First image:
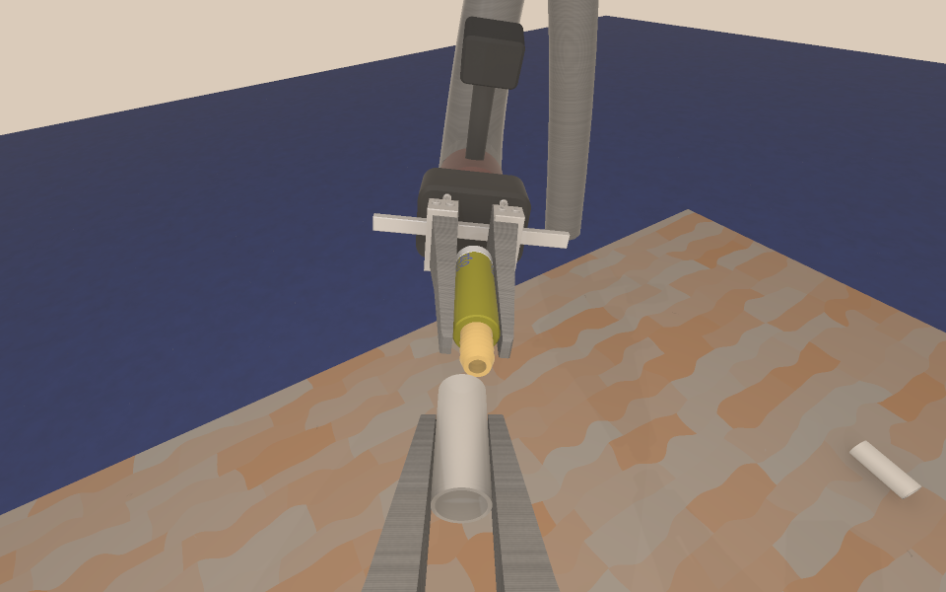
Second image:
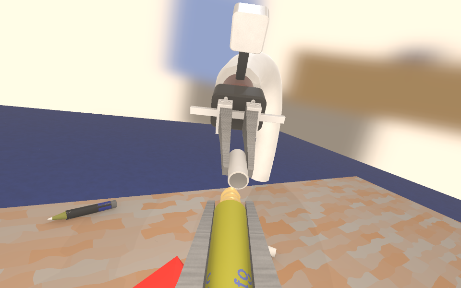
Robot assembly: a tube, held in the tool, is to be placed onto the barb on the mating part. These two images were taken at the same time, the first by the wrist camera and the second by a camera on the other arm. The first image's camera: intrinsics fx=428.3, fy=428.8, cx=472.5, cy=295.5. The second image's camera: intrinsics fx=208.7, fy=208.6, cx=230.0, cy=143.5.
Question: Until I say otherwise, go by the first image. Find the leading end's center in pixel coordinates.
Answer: (462, 390)
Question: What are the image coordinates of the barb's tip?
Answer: (477, 366)
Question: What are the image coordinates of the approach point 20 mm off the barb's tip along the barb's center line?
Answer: (478, 407)
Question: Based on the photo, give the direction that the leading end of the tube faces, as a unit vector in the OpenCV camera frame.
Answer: [-0.02, -0.54, 0.84]
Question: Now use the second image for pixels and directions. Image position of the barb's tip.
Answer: (230, 193)
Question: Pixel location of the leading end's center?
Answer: (238, 180)
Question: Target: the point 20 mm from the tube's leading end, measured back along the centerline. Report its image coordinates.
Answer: (237, 167)
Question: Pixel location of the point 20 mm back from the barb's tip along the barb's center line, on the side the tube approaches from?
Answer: (230, 178)
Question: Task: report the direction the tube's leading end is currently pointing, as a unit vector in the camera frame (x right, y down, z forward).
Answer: [-0.01, 0.39, -0.92]
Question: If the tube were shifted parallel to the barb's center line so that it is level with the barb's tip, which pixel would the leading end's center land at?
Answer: (238, 192)
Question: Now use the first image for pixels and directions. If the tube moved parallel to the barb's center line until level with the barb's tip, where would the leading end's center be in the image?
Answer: (462, 362)
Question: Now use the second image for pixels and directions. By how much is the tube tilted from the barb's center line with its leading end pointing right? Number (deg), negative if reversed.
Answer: 0
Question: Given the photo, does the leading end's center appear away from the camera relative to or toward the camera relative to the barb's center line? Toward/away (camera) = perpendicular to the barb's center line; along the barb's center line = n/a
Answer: Toward
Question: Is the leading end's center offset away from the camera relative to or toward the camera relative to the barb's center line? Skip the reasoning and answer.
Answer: Toward
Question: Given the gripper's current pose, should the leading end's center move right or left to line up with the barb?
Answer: Left
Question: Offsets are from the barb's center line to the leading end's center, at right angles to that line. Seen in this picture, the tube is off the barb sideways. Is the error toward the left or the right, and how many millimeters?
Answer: Toward the right, 6 mm
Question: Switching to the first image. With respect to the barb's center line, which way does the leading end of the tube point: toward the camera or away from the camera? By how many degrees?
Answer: 0°
